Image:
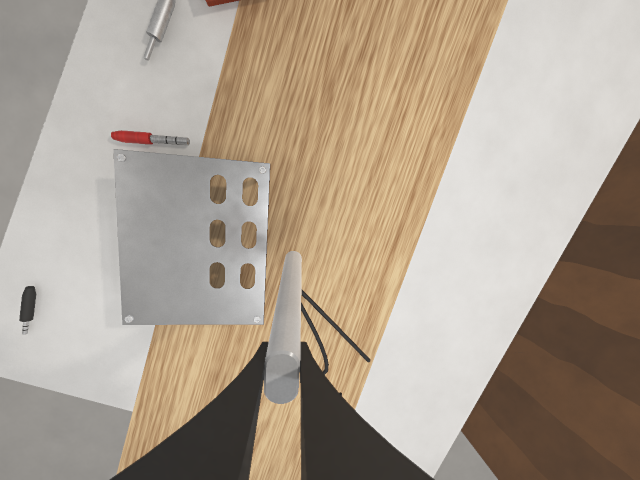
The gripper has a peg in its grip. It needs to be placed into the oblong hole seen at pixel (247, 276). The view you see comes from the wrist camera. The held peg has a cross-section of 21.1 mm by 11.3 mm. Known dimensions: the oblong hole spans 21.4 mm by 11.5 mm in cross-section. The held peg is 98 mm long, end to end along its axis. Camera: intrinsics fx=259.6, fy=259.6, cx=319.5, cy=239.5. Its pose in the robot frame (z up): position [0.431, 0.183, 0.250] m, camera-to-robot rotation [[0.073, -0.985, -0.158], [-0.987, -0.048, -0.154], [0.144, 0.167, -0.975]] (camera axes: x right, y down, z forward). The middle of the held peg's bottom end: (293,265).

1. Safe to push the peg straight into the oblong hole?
No. Swing the peg's rear end 3° right and 7° toward the camera, pivoting on its tip. Move the peg 30.9 mm left and 22.6 mm away from the camera. Then push it straight in.
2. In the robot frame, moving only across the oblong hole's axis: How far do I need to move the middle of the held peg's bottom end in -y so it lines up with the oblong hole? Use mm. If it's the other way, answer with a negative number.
-33.3
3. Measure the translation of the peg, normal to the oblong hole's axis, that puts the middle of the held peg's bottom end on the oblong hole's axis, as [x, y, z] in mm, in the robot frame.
[-18.8, 33.3, 0.0]
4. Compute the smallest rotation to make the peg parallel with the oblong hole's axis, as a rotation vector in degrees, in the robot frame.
[4, 7, 0]
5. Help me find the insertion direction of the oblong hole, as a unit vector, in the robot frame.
[0.00, 0.00, -1.00]
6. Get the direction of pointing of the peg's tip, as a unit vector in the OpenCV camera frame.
[-0.06, -0.28, 0.96]
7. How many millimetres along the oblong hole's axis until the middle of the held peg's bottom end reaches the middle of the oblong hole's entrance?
32.0 mm
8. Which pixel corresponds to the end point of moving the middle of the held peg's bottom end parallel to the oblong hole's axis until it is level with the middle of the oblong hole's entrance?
(291,254)
